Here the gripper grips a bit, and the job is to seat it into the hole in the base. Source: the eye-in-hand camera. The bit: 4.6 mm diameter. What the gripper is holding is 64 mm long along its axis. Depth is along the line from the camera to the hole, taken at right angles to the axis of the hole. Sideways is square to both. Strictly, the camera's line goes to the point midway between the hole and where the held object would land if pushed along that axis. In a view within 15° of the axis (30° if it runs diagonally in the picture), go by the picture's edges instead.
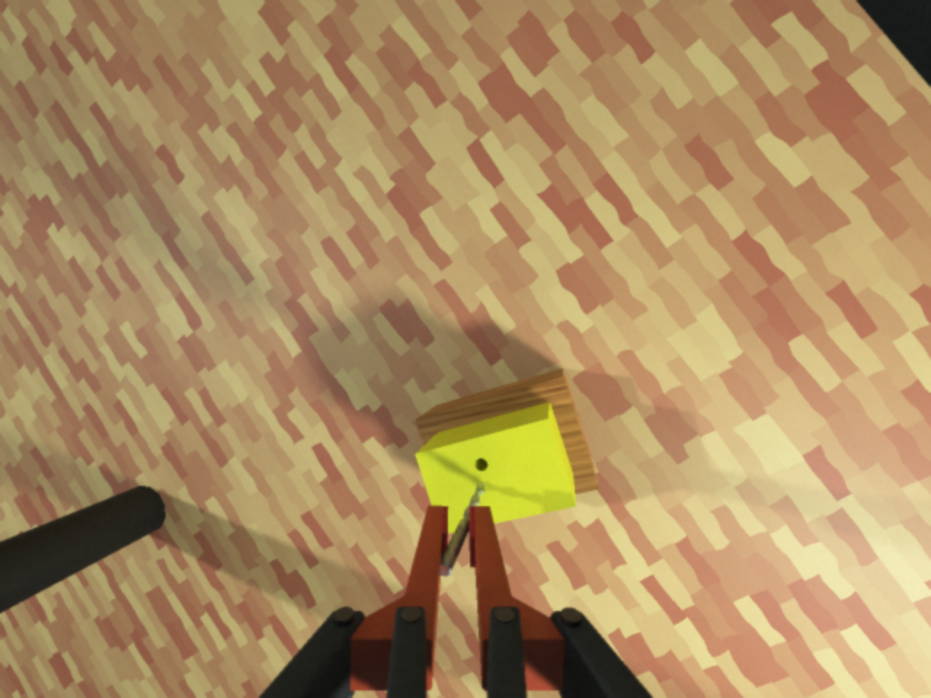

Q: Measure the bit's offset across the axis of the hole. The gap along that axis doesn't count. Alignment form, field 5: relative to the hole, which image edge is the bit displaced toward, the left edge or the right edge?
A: Right edge

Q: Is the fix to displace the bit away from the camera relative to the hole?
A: No

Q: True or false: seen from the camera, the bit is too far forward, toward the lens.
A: False

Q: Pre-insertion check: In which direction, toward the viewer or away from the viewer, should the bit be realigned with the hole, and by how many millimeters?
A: Toward the viewer, 8 mm
